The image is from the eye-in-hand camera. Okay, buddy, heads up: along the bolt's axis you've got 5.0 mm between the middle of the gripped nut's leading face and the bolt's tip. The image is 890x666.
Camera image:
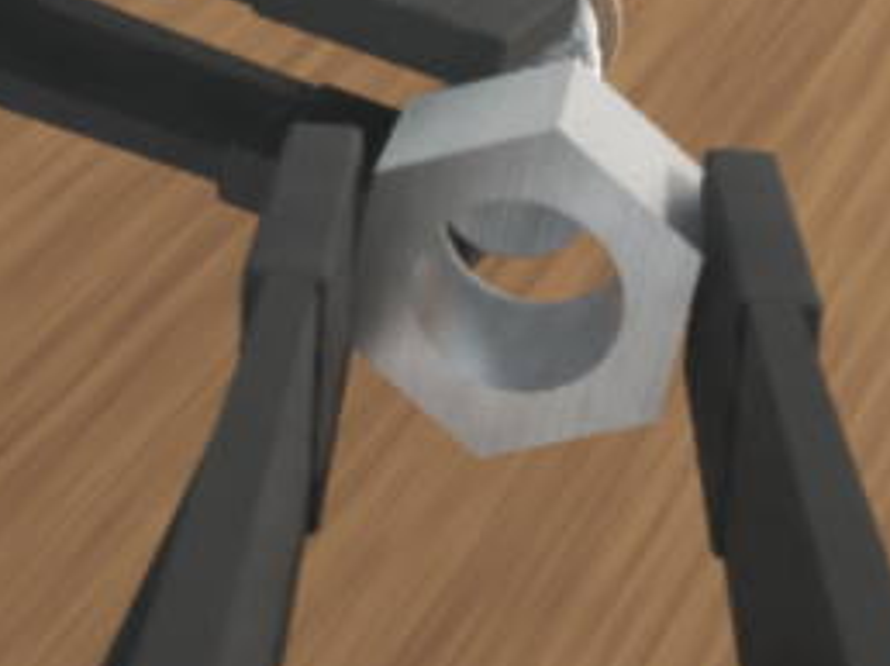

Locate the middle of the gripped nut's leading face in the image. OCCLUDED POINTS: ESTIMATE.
(539, 213)

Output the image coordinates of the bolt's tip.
(520, 180)

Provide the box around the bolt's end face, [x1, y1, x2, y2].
[436, 102, 604, 256]

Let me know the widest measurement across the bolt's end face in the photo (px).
168 px

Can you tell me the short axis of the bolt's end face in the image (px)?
154 px

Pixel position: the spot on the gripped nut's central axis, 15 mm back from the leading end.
(520, 287)

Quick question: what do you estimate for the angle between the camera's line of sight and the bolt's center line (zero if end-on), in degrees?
25°

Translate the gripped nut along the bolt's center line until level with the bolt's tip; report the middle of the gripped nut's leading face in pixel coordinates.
(539, 192)

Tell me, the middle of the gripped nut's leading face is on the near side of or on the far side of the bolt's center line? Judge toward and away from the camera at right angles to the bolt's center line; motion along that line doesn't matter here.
far side

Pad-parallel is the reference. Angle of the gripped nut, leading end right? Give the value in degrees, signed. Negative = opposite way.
7

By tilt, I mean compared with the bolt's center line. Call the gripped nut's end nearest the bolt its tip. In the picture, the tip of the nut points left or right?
right

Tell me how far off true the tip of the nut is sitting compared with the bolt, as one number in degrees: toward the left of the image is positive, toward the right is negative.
-7°

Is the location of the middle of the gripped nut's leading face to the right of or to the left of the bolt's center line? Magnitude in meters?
right, 0.002 m

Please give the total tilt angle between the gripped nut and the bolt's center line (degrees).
8°
